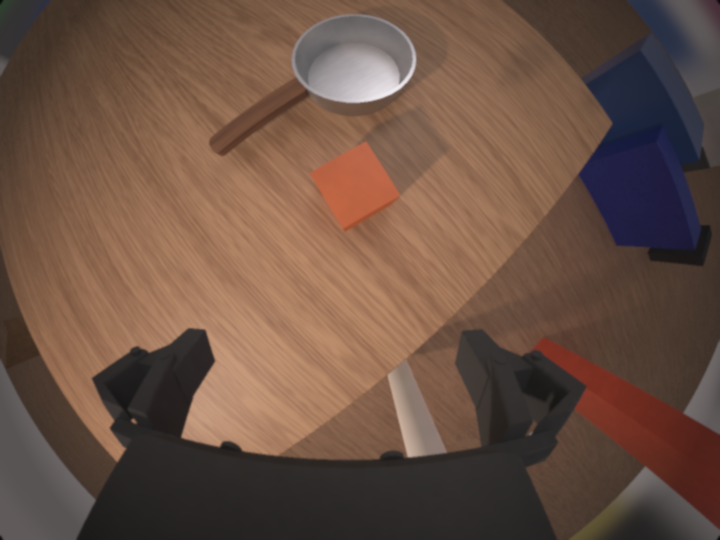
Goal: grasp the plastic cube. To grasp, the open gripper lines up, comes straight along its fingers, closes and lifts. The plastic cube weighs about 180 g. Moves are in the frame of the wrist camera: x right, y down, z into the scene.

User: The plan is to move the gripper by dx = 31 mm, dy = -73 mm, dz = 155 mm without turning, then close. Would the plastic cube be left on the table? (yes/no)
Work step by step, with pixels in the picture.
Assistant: Open fingertips: (326, 225) and (433, 226)
Their height above the table: 39 mm
Way in: clear.
The fingers overlap it by 19 mm from their tips.
They meet a corner or a slope.
That's too steep for friction to hold.
Answer: yes

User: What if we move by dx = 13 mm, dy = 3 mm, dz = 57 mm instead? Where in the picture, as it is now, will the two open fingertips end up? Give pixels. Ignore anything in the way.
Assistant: (277, 328) and (445, 326)

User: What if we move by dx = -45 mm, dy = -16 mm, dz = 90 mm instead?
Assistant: (218, 290) and (350, 291)

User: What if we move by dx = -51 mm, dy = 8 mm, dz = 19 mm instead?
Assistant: (155, 341) and (334, 355)

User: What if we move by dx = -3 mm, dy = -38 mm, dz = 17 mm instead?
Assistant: (220, 256) and (440, 254)

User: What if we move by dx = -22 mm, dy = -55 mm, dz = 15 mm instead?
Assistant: (188, 223) and (399, 216)

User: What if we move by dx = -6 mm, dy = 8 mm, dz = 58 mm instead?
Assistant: (248, 334) and (414, 335)

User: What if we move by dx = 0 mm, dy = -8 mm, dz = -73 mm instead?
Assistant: (56, 386) and (596, 409)
